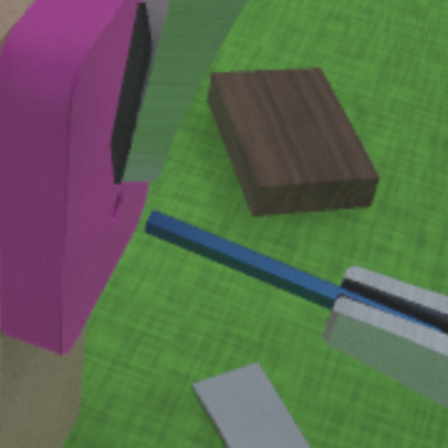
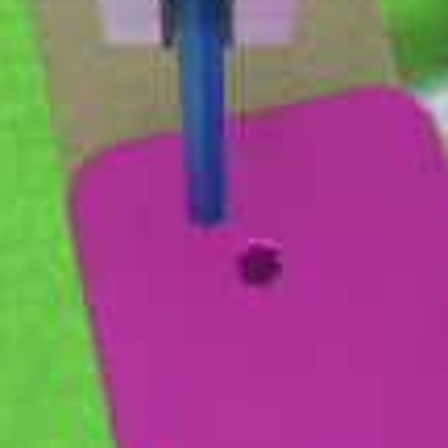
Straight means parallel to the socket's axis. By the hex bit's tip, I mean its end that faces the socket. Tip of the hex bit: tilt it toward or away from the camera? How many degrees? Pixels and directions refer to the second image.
Away, 4.2°
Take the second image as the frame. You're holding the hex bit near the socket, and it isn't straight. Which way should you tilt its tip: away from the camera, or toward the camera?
away
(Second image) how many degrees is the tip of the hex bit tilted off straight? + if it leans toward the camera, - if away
+4.2°
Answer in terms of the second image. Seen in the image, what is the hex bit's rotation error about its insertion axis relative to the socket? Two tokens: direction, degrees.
clockwise 9.6
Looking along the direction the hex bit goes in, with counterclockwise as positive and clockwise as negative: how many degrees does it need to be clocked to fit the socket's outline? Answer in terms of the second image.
9.6°
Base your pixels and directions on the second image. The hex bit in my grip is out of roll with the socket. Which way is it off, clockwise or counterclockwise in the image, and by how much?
Clockwise, by 9.6°.
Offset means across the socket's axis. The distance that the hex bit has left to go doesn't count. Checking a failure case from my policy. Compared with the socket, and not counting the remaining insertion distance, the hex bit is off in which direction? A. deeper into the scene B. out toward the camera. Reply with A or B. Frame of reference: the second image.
A
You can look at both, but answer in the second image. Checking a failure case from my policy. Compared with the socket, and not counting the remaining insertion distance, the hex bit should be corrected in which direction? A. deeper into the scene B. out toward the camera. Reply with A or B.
B
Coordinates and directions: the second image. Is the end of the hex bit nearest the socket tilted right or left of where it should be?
left
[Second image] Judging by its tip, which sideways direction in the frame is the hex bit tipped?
Left
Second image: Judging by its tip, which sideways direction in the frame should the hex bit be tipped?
Right
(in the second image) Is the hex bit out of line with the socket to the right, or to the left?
left
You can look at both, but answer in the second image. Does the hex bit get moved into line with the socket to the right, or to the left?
right
